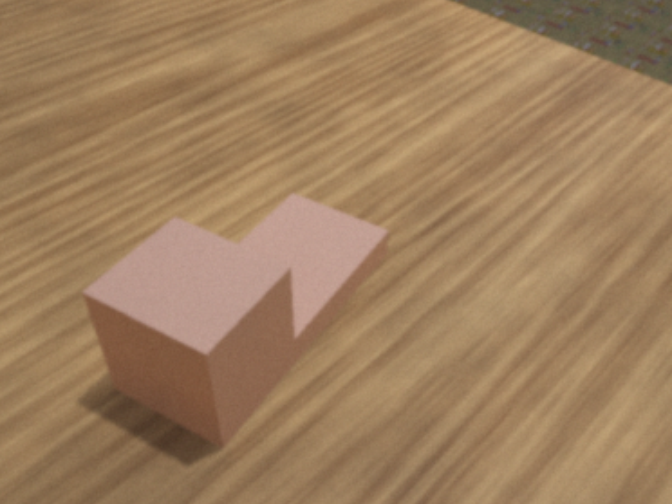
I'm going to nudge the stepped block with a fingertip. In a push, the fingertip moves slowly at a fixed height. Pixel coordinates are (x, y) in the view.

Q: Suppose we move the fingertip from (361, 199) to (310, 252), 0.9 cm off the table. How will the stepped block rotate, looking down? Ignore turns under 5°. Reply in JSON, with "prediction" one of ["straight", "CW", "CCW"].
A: {"prediction": "straight"}
